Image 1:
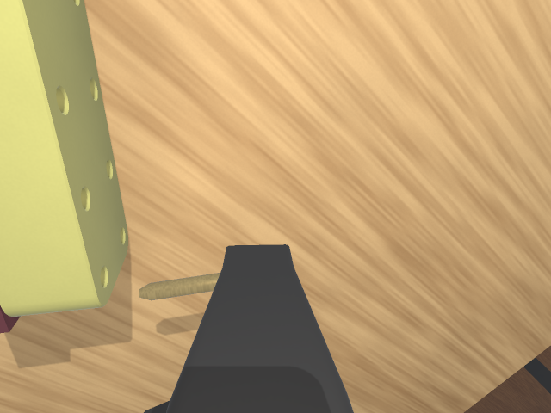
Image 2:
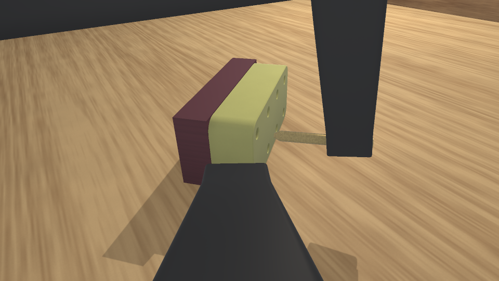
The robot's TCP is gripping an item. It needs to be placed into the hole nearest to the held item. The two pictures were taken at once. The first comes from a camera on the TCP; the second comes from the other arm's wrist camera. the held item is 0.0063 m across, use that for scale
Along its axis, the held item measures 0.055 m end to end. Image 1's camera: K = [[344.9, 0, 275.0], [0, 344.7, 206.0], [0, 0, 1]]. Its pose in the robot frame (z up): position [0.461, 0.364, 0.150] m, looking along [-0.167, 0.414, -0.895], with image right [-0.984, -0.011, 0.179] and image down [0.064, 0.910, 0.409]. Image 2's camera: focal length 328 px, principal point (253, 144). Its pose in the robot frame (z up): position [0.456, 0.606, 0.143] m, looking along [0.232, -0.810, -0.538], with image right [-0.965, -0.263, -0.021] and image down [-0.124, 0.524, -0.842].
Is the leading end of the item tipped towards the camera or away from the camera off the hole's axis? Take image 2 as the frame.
Towards
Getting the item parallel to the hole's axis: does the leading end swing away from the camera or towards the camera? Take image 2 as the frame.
Away
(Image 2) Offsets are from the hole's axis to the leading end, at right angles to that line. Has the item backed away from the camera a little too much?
No
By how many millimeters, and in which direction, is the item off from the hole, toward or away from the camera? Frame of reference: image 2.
7.0 mm toward the camera
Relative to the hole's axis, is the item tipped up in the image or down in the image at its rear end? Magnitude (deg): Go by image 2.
Up, 2°
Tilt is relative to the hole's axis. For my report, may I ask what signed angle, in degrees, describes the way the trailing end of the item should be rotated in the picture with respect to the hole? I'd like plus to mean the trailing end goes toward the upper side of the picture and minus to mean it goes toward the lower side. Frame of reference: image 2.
-2°
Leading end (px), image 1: (139, 293)
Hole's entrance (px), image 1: (104, 276)
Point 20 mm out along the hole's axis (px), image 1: (162, 271)
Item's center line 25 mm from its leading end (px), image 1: (210, 282)
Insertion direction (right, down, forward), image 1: [-0.98, 0.06, -0.17]
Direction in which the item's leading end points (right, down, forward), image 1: [-0.98, 0.12, -0.14]
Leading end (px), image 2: (274, 135)
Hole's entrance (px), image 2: (257, 133)
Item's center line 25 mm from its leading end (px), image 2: (317, 138)
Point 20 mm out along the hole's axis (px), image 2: (289, 137)
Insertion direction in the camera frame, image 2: [-0.96, -0.12, 0.23]
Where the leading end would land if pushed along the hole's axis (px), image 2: (254, 133)
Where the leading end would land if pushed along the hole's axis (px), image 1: (104, 296)
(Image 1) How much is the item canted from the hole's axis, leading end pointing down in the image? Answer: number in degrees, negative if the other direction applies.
+3
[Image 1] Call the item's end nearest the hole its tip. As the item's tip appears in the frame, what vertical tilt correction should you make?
Tip tilted up
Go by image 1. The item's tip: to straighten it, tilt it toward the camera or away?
Toward, by 2°.
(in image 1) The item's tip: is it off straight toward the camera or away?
Away, by 2°.
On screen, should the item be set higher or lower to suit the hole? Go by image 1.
higher
